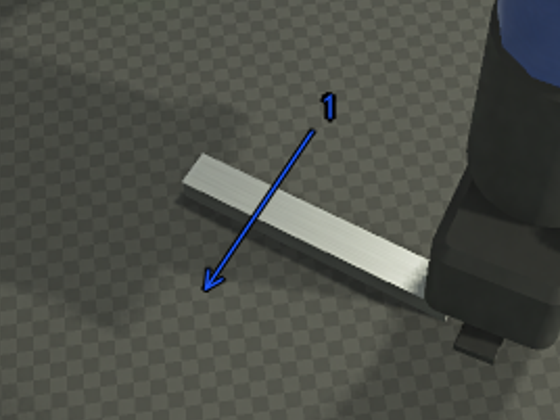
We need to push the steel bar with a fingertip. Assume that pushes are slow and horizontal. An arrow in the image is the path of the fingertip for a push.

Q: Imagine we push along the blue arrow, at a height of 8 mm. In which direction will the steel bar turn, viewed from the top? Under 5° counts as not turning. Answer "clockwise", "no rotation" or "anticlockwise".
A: anticlockwise
